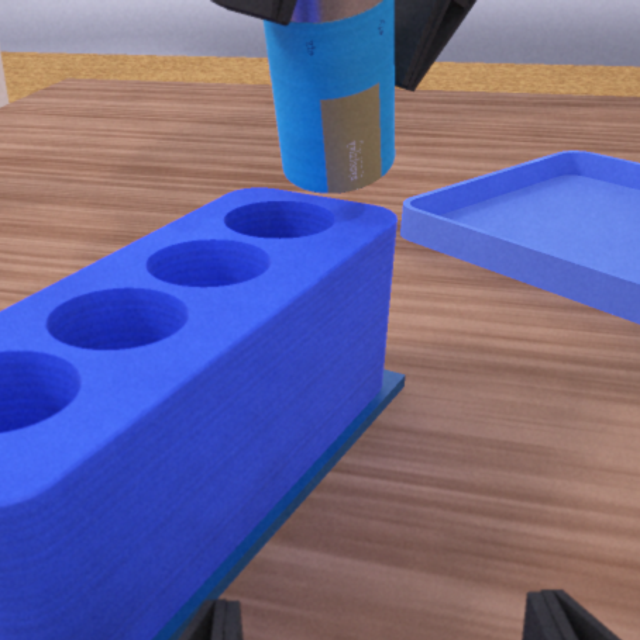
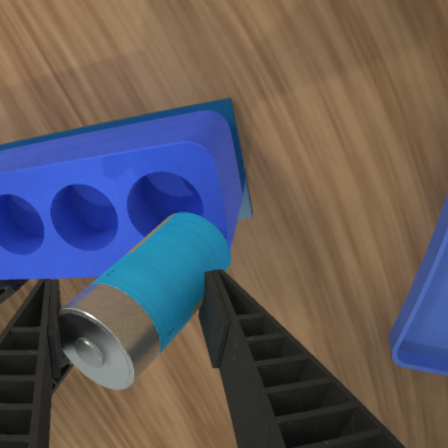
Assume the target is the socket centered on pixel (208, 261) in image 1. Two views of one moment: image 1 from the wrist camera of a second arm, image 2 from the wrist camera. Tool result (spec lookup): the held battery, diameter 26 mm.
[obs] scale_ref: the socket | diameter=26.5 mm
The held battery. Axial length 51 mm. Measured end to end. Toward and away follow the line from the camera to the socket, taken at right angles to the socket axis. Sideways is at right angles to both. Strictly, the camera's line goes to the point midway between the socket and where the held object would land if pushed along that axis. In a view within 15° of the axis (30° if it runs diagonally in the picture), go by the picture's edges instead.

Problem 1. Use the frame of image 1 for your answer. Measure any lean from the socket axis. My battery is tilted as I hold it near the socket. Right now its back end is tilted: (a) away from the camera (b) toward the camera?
b
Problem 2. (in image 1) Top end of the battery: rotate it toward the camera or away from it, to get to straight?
Away
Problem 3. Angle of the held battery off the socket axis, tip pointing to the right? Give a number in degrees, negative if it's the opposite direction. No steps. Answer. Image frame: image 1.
7.1
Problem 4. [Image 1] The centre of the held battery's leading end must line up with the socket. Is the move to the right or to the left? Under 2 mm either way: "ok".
left
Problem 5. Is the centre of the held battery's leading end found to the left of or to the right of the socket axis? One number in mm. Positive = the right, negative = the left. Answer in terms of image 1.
28.5
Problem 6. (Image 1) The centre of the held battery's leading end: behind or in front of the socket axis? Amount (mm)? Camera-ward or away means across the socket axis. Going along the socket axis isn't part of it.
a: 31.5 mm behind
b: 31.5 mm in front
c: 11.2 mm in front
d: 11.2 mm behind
a
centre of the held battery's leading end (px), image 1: (338, 160)
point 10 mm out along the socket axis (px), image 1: (206, 215)
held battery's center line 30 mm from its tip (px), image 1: (329, 33)
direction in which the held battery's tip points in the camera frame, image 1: [0.17, 0.61, 0.77]
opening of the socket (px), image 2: (83, 218)
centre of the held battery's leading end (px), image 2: (194, 249)
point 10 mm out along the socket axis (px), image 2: (72, 230)
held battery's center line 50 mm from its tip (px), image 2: (90, 351)
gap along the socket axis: 12.2 mm
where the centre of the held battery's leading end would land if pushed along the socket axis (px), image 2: (201, 231)
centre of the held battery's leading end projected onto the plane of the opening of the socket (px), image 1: (335, 211)
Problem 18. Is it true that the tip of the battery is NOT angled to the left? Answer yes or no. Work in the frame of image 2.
yes
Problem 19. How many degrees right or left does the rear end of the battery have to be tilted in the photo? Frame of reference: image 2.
12.3° right.
